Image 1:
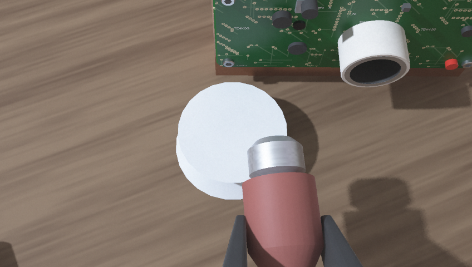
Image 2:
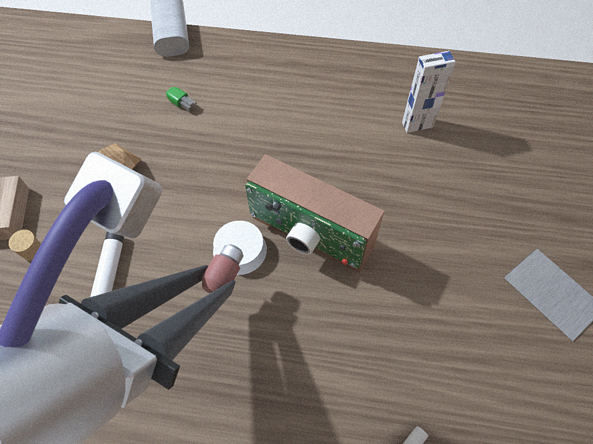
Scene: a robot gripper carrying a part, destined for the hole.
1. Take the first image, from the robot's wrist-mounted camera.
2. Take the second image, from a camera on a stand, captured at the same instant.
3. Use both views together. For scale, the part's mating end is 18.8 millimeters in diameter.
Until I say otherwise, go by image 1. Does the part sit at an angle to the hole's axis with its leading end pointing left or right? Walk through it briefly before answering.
Leading end at (273, 141)
30 mm back along its center line: (283, 230)
If it were straight, that would be at (276, 230)
The difference has a component of 6.2 px right
At about 3.14 px/mm, that's 6.2 / 3.14 = 2.0 mm
Its tail end leans asin(2.0 / 30) = 4° that way, so its leading end points left
Answer: left

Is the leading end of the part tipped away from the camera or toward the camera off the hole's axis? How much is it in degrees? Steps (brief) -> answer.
Leading end at (273, 141)
30 mm back along its center line: (283, 230)
If it were straight, that would be at (276, 230)
The difference has a component of 1.3 px away from the camera
At about 0.7 px/mm, that's 1.3 / 0.7 = 1.9 mm
Its tail end leans asin(1.9 / 30) = 4° that way, so its leading end points toward the camera
Answer: toward, 4 degrees

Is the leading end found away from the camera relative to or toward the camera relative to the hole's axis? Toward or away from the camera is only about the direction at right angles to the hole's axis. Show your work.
Image 1: leading end at (273, 141), hole at (375, 72)
Image 2: leading end at (235, 248), hole at (298, 245)
Let g be the gap along the axis, d the offset away from image 1's camera, and s the offset to the right in image 1
s ≈ -38.1 mm
In image 1 it looks 18.1 mm out along the axis: 0.88 g + 0.47 d + 0.05 s = 18.1
In image 2 it looks -43.9 mm across the axis (right is positive): 0.45 d + 0.89 s = -43.9
Solving: g = 34.6 mm, d = -22.2 mm
Answer: toward

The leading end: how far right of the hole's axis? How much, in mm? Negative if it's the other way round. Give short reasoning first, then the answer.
Leading end at (273, 141), hole at (375, 72)
Gap along the axis ≈ 34.7 mm
Pushed straight in, it lands at (270, 54)
Its miss has a component of 102.1 px left
Scale that way ≈ 2.68 px/mm
Offset = 102.1 / 2.68 = 38.1 mm
Answer: -38.1
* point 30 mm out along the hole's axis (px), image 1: (384, 143)
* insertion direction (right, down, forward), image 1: [0.00, -0.93, 0.38]
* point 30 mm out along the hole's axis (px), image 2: (281, 272)
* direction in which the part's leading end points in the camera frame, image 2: [0.43, -0.81, 0.39]
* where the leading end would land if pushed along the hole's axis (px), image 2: (257, 217)

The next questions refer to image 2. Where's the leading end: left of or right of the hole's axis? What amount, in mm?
left, 44.0 mm

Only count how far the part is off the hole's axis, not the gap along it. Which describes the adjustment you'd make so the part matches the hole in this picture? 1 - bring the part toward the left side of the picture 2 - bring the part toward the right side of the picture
2
